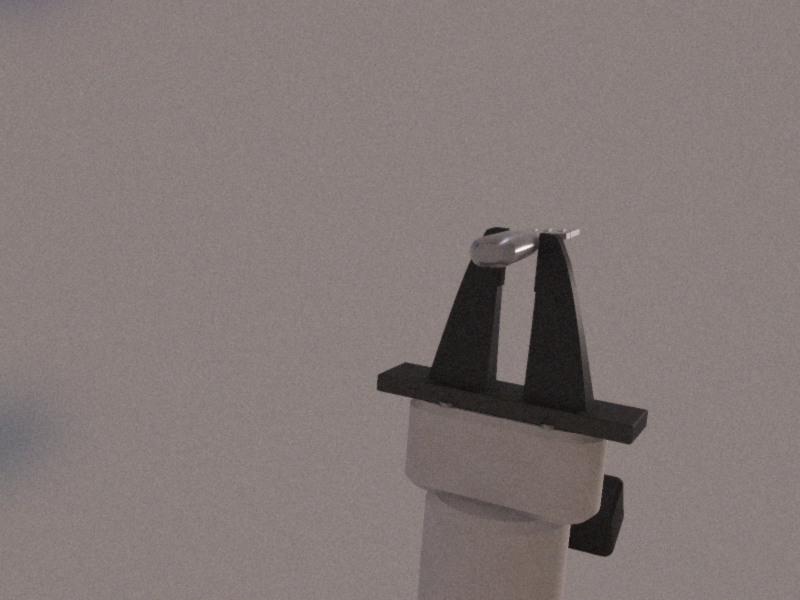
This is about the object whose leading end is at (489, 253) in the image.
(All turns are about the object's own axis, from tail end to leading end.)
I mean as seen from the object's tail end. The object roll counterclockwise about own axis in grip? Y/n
no

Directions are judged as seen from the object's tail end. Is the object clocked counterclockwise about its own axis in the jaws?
no

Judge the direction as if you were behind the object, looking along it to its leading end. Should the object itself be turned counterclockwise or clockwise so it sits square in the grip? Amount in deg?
counterclockwise, 6.1 degrees

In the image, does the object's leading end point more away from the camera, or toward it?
toward
